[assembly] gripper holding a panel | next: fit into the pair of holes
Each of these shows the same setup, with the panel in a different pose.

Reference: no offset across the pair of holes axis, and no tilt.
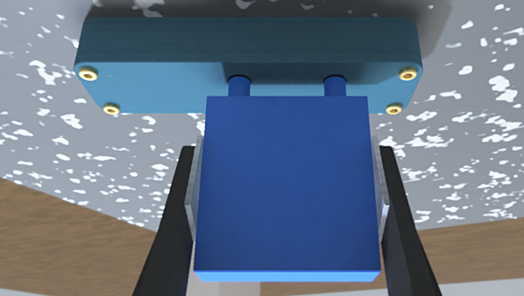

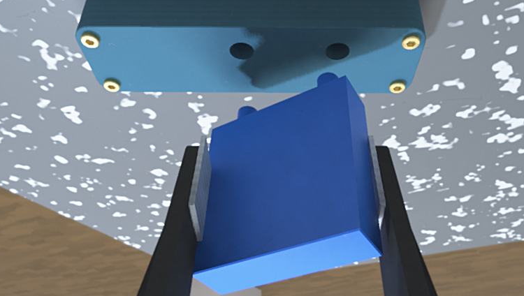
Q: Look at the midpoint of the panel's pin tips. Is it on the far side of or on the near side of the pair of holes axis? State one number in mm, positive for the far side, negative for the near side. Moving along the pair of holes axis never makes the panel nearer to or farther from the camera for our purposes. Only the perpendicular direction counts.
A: 14.0
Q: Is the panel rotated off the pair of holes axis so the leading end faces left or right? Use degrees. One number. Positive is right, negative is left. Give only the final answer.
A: 1
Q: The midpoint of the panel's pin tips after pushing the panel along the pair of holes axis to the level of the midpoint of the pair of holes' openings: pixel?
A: [286, 77]
